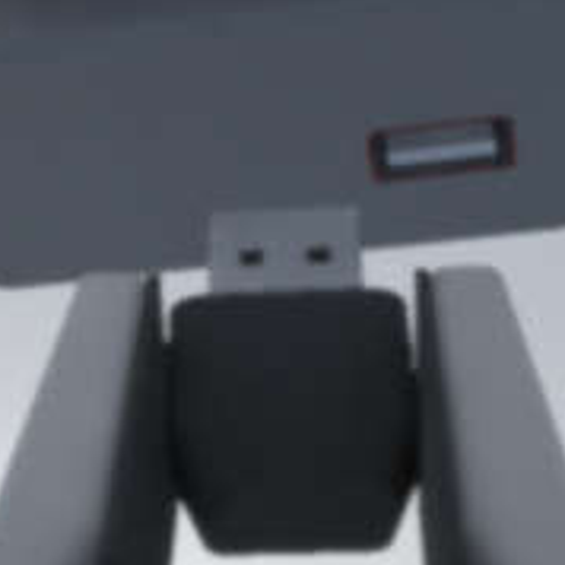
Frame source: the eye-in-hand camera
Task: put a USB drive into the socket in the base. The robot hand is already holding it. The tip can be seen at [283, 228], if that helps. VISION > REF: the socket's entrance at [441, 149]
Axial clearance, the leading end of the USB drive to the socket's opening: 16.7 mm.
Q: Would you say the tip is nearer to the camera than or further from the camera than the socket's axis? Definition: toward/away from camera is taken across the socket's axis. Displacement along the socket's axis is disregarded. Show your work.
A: Tip at [283, 228], socket at [441, 149]
Gap along the axis ≈ 16.7 mm
Pushed straight in, it lands at [284, 121]
Its miss has a component of 38.9 px nearer to the camera
Scale that way ≈ 9.35 px/mm
Offset = 38.9 / 9.35 = 4.2 mm
Answer: nearer
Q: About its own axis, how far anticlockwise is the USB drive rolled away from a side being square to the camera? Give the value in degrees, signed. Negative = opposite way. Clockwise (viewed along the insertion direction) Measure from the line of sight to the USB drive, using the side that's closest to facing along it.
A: 1
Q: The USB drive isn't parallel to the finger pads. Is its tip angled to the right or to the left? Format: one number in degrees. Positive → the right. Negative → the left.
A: -2
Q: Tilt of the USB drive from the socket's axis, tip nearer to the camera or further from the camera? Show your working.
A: If it were straight, the USB drive would be seen about 35° from end-on
It's seen about 43° from end-on
Its back end leans 43 - 35 = 8° further from the camera, so its tip points nearer to the camera
Answer: nearer
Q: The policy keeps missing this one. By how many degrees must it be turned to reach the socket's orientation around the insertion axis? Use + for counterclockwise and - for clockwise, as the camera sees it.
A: 6°
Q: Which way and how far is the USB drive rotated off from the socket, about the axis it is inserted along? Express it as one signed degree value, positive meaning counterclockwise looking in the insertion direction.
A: -6°
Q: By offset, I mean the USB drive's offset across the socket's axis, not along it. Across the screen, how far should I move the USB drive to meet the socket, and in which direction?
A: 13.9 mm to the right
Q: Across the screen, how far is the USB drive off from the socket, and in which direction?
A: 13.9 mm to the left
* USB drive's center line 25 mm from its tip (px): [294, 470]
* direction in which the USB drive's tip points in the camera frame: [0.04, -0.61, 0.79]
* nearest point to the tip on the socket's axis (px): [458, 259]
